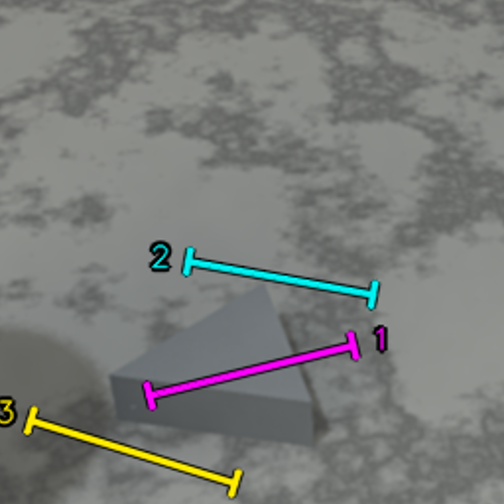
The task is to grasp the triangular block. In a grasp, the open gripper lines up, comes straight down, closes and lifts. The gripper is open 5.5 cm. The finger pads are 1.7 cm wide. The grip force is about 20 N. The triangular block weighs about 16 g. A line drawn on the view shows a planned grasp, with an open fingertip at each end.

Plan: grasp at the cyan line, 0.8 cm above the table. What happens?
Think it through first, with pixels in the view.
Open fingertips: (188, 261) and (373, 294)
Way in: clear.
Between the pads: nothing. They close 0.4 cm to the side of it.
Answer: The fingers miss it, and close on air.
